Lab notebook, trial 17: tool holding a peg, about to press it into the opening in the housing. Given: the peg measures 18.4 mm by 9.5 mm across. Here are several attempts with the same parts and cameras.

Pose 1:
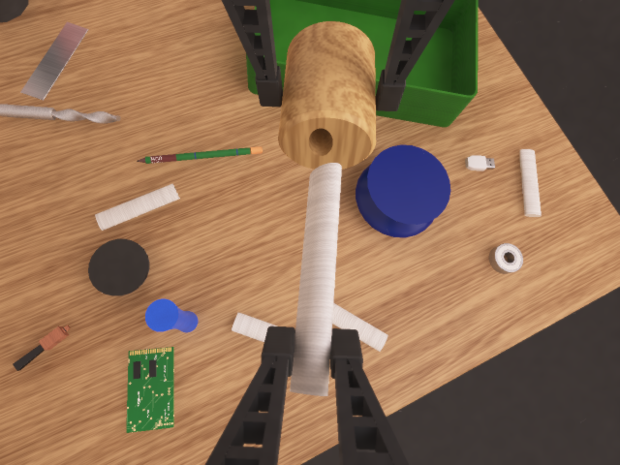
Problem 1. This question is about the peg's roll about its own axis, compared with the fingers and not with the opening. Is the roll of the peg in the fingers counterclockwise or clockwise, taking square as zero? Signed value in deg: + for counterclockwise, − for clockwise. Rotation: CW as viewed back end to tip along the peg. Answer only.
-31
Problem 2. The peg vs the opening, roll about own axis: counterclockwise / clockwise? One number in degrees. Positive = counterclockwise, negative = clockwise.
-31
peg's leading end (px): (325, 172)
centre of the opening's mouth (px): (320, 142)

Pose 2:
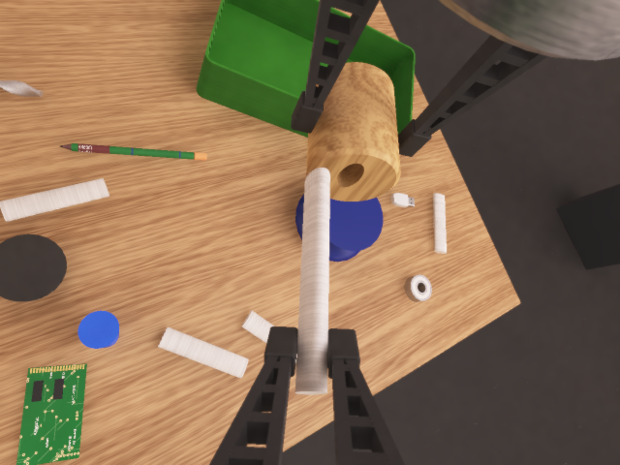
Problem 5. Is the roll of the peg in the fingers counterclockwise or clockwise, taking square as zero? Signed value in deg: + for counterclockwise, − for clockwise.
-15
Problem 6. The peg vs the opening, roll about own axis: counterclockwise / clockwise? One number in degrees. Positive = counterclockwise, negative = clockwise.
3
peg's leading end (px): (317, 180)
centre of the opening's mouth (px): (349, 175)

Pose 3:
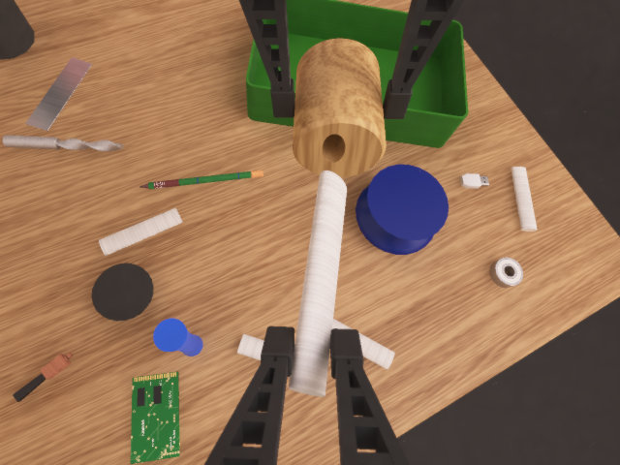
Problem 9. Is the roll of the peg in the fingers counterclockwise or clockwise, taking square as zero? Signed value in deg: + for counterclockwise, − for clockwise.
26
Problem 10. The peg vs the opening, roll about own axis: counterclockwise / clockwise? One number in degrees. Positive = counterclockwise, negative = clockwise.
26
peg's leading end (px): (333, 183)
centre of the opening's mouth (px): (333, 149)

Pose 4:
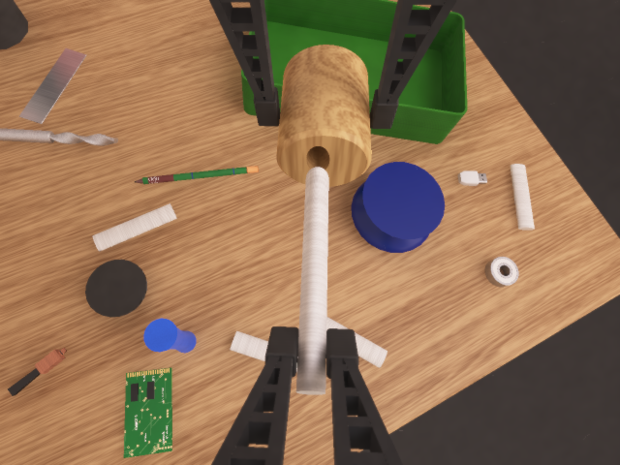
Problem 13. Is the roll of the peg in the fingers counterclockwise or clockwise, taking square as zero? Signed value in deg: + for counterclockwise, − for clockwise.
0
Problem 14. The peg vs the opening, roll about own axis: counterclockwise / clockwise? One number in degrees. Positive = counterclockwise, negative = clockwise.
0
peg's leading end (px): (317, 180)
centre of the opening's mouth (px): (317, 160)
